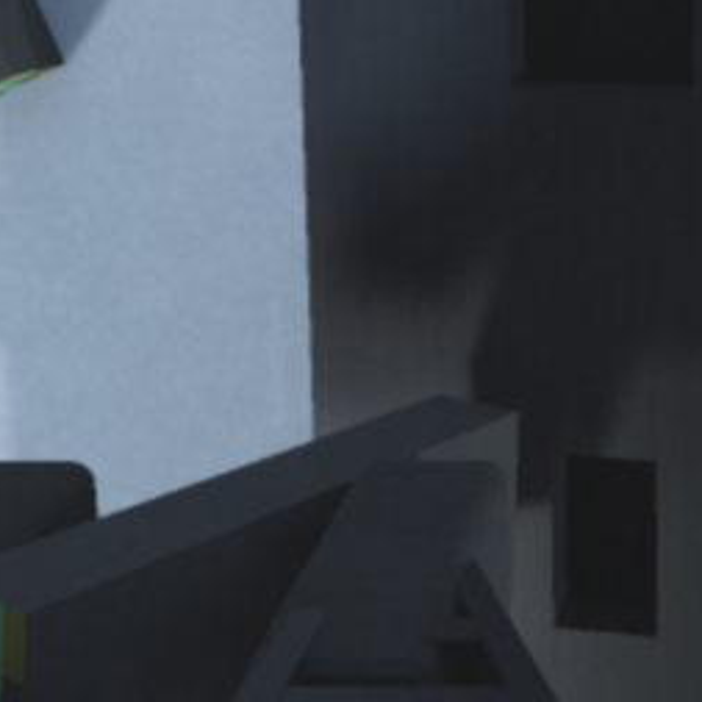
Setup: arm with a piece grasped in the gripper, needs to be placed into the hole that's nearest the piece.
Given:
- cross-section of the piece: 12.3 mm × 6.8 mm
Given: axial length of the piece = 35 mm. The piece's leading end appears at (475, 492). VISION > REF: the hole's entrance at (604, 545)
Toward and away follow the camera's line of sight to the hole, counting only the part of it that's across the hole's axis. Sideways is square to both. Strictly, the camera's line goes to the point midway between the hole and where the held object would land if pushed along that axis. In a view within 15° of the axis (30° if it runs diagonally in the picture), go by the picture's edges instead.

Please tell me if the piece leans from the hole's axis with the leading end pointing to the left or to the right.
Right
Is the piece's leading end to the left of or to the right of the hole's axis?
Left
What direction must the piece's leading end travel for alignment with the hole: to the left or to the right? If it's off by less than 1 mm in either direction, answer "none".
Right
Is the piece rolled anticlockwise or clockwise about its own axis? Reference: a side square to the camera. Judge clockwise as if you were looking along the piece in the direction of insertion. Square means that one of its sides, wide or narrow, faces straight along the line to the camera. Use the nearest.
Clockwise
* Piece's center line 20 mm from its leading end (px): (239, 603)
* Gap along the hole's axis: 4 mm
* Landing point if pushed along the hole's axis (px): (493, 468)
